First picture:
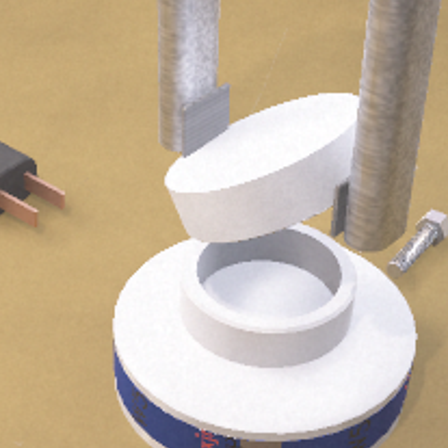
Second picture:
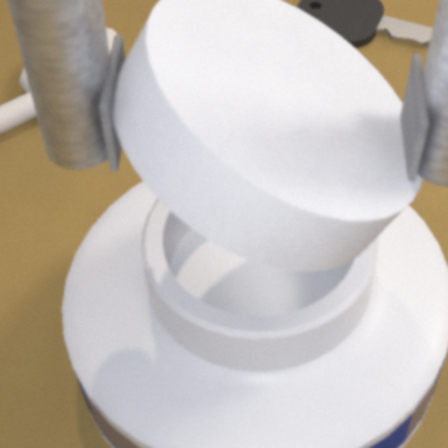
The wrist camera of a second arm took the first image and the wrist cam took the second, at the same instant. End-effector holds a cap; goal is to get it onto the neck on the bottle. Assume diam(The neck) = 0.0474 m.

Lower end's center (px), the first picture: (281, 191)
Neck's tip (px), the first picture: (268, 270)
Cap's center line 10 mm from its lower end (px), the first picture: (267, 156)
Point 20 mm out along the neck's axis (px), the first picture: (274, 210)
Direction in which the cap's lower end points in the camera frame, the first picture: [0.39, 0.82, 0.41]
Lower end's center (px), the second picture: (255, 149)
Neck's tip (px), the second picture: (261, 234)
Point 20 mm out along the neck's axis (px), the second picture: (260, 166)
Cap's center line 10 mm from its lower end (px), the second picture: (283, 111)
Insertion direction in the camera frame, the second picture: [-0.07, 0.62, 0.78]
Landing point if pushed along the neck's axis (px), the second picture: (257, 239)
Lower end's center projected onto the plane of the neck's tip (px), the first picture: (274, 269)
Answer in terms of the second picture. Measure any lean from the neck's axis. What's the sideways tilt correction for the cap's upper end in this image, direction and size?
Left, 29°
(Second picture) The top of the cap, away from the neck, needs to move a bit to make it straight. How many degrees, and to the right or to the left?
29° to the left
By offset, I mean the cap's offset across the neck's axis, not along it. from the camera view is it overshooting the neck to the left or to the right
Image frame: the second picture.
to the left
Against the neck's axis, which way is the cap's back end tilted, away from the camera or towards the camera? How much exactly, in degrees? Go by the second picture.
3° away
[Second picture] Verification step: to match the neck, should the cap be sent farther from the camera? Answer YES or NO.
YES
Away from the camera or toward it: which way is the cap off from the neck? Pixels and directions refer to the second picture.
toward
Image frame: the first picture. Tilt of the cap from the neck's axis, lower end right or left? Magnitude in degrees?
25° right
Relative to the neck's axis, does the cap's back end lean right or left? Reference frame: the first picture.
Left
